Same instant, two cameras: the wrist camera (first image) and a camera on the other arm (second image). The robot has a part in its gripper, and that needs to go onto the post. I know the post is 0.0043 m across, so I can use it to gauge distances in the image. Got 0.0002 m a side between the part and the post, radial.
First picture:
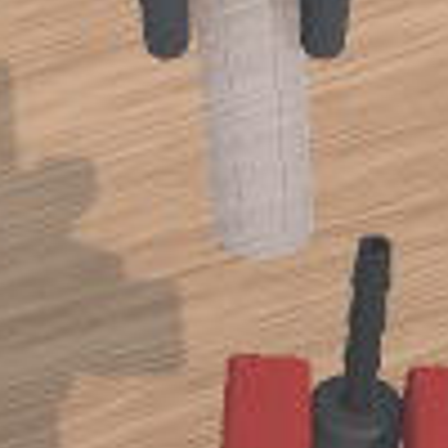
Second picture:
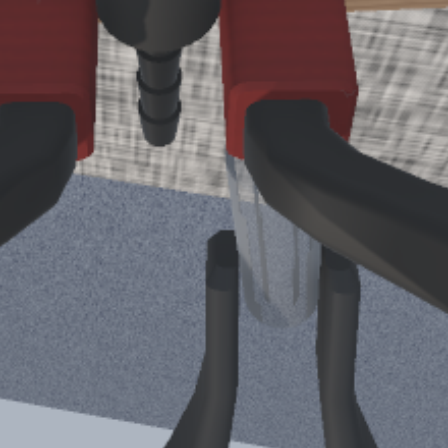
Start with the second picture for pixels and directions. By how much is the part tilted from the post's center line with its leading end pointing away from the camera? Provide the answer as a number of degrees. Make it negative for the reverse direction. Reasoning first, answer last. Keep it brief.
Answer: Leading end at (273, 150)
30 mm back along its center line: (279, 259)
If it were straight, that would be at (253, 267)
The difference has a component of 10.2 px further from the camera
At about 7.47 px/mm, that's 10.2 / 7.47 = 1.4 mm
Its back end leans asin(1.4 / 30) = 3° that way, so its leading end points nearer to the camera
Final answer: -3

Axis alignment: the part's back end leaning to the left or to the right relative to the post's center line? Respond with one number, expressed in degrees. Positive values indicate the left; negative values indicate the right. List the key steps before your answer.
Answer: Leading end at (273, 150)
30 mm back along its center line: (279, 259)
If it were straight, that would be at (253, 267)
The difference has a component of 25.1 px to the right
At about 8.18 px/mm, that's 25.1 / 8.18 = 3.1 mm
Its back end leans asin(3.1 / 30) = 6° that way, so its leading end points to the left
Final answer: -6

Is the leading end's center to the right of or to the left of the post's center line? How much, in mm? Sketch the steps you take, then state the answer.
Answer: Leading end at (273, 150), post at (159, 132)
Gap along the axis ≈ 1.5 mm
Pushed straight on, it lands at (274, 143)
Its miss has a component of 115.5 px to the right
Scale that way ≈ 10.01 px/mm
Offset = 115.5 / 10.01 = 11.5 mm
Final answer: right, 11.5 mm

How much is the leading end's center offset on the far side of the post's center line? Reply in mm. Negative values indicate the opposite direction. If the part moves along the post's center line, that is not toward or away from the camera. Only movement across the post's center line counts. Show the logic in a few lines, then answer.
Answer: The second picture: leading end at (273, 150), post at (159, 132)
The first picture: leading end at (264, 233), post at (375, 243)
Let g be the gap along the axis, d the offset away from the second picture's camera, and s the offset to the right in the second picture
s ≈ 11.5 mm
In the second picture it looks 2.0 mm out along the axis: 0.5 g - 0.86 d + 0.09 s = 2.0
In the first picture it looks -0.2 mm out along the axis: 0.8 g + 0.58 d - 0.11 s = -0.2
Solving: g = 1.5 mm, d = -0.2 mm
Final answer: -0.2
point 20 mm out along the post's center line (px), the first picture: (394, 75)
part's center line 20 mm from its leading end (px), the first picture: (251, 58)
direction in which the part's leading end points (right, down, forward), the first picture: [0.08, 0.81, 0.58]
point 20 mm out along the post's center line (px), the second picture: (160, 217)
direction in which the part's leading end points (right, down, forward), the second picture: [-0.16, -0.49, -0.86]
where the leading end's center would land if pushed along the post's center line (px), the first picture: (263, 245)

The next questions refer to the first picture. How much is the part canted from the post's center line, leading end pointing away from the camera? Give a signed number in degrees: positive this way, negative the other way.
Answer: -2
